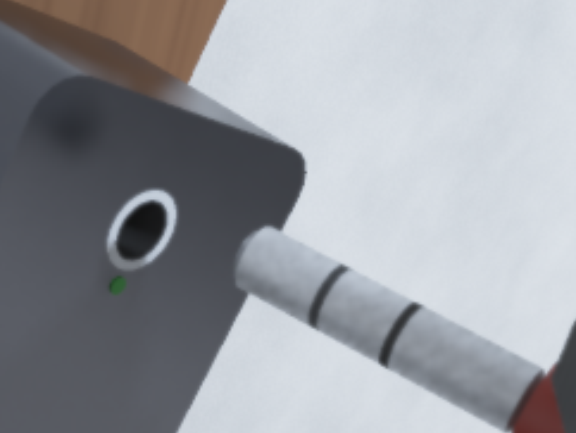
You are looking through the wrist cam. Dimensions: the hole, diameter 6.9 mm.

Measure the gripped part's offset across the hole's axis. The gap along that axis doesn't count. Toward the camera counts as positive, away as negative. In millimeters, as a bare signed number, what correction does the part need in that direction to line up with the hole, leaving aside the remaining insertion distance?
-2
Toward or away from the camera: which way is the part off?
Toward the camera
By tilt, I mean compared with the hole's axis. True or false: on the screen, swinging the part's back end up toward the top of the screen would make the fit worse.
True
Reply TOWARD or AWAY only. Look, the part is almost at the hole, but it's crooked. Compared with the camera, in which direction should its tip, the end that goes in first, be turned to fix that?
AWAY
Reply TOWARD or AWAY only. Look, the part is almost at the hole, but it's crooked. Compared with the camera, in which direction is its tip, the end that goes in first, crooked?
TOWARD
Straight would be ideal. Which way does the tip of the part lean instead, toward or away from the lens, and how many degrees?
Toward the lens, 12°
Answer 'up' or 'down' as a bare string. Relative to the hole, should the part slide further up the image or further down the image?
down
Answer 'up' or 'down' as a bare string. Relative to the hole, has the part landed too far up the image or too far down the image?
up
